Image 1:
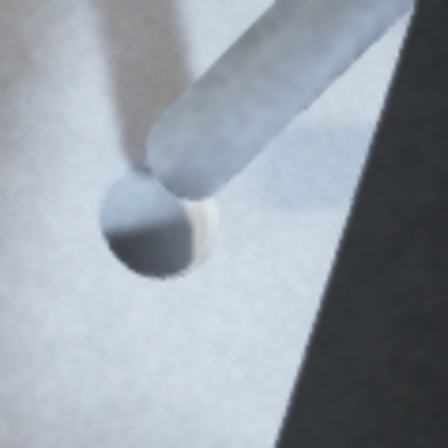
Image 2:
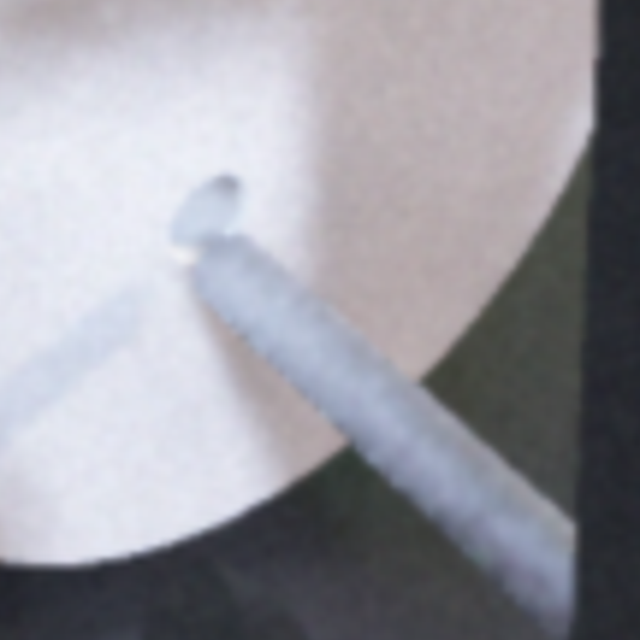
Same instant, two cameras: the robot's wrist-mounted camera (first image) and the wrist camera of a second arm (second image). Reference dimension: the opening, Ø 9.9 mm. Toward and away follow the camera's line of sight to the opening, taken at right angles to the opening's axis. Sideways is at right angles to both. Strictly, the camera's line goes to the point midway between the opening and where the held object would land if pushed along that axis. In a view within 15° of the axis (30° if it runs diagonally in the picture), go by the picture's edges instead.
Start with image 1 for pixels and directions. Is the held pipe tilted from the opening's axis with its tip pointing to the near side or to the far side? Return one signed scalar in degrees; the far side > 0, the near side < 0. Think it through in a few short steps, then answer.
If it were straight, the held pipe would be seen about 41° from end-on
It's seen about 40° from end-on
Its rear end leans 41 - 40 = 1° to the near side, so its tip points to the far side
So: 1
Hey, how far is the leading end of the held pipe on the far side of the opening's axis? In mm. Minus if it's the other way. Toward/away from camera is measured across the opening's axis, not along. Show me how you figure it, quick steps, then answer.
Image 1: tip at (190, 152), opening at (159, 215)
Image 2: tip at (226, 266), opening at (209, 218)
Let g be the gap along the axis, d the offset away from image 1's camera, and s the offset to the right in image 1
s ≈ -1.3 mm
In image 1 it looks 5.2 mm out along the axis: 0.63 g + 0.78 d = 5.2
In image 2 it looks 2.8 mm across the axis (down is positive): 0.89 d + 0.45 s = 2.8
Solving: g = 3.5 mm, d = 3.8 mm
So: 3.8
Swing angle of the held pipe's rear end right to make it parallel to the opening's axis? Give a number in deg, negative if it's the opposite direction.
-6
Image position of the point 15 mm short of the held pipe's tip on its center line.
(282, 62)
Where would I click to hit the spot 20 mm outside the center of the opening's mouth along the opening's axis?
(267, 77)
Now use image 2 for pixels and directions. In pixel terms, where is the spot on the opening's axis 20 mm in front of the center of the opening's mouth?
(333, 321)
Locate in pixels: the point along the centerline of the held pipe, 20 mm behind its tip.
(338, 371)
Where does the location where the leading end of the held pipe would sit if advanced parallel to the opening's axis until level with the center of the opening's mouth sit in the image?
(205, 248)
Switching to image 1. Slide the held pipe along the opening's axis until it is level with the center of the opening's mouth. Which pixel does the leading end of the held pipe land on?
(171, 176)
